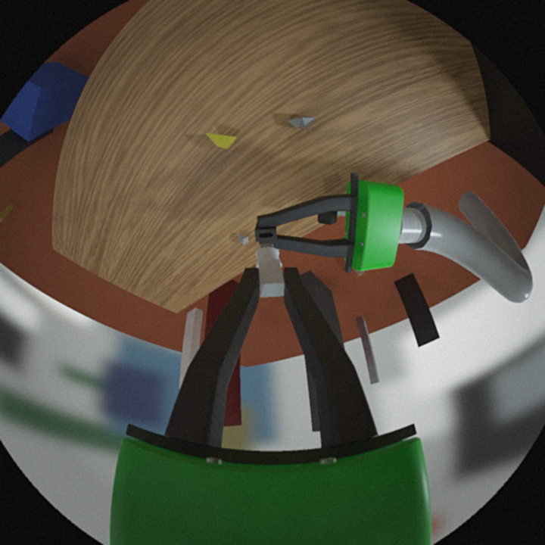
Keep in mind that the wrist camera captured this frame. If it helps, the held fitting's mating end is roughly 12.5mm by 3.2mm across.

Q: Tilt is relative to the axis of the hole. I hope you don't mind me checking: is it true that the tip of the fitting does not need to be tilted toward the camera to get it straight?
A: Yes
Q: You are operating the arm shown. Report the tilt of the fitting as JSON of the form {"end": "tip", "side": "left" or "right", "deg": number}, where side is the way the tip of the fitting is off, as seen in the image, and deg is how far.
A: {"end": "tip", "side": "left", "deg": 5}
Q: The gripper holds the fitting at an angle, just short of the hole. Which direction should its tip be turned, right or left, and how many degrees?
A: Right, 5 degrees
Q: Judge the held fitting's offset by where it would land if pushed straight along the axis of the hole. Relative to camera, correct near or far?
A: Near
